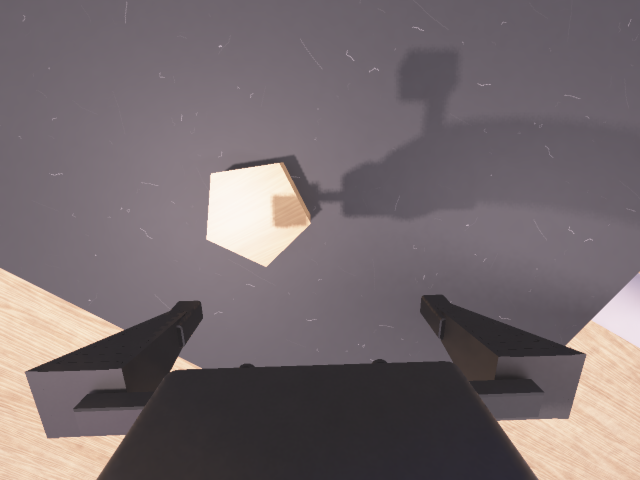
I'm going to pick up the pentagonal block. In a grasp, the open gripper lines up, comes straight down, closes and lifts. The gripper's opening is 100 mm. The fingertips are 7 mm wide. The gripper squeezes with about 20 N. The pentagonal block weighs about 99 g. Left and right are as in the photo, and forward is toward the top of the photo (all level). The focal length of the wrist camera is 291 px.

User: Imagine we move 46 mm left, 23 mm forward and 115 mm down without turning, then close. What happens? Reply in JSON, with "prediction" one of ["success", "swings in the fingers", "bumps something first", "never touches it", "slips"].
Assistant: {"prediction": "success"}

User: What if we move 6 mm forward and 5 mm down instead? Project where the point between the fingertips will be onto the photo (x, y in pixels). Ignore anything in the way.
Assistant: (312, 290)

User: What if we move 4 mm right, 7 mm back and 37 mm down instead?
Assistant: (318, 286)

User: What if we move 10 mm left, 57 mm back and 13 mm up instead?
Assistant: (293, 430)

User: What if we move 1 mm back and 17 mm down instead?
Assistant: (312, 292)

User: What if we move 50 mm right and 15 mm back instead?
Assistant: (416, 332)

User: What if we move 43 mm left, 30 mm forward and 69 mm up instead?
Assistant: (99, 348)

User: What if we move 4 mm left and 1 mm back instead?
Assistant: (304, 309)

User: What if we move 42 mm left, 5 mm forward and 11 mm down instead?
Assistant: (226, 287)
